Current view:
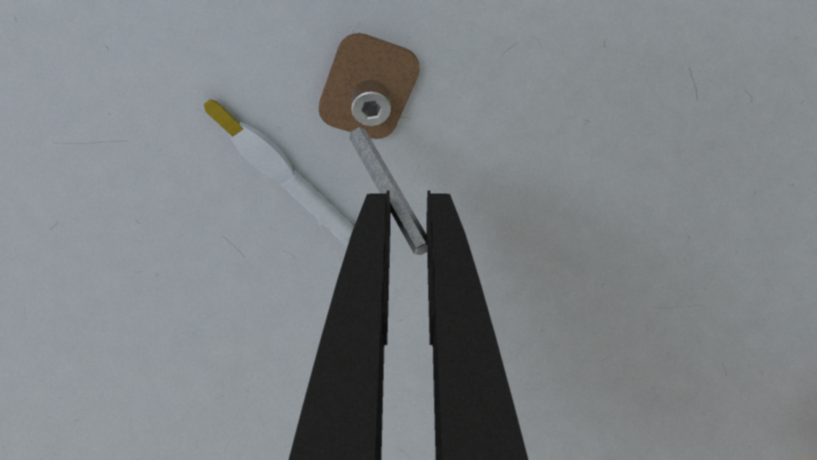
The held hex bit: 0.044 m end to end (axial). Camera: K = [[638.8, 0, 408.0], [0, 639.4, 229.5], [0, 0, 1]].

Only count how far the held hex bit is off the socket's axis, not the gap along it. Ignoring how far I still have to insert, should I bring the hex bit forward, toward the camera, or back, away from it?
I should bring it forward.
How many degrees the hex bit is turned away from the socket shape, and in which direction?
12° counterclockwise
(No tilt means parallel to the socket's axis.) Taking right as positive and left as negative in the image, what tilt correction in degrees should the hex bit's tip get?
23°
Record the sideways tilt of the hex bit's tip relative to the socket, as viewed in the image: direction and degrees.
Left, 23°
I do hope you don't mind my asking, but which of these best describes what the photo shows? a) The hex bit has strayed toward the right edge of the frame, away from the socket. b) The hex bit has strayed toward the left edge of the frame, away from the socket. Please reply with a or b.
b
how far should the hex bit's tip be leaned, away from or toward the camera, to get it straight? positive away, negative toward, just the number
+13°
